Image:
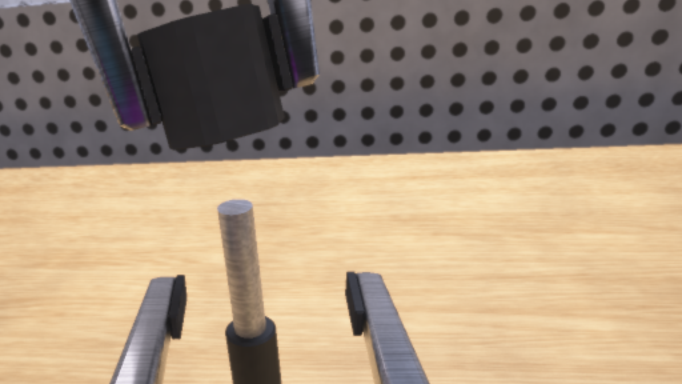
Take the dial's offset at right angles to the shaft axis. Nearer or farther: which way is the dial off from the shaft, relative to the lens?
Nearer
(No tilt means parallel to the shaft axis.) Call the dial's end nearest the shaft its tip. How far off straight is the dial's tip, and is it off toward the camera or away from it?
12°, toward the camera
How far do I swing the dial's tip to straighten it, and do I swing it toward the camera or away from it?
12°, away from the camera
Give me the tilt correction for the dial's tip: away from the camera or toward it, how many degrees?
Away from the camera, 12°
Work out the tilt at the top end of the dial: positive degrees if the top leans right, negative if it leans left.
-7°
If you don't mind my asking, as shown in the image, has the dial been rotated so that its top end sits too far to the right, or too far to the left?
Its top end sits 7° too far to the left.
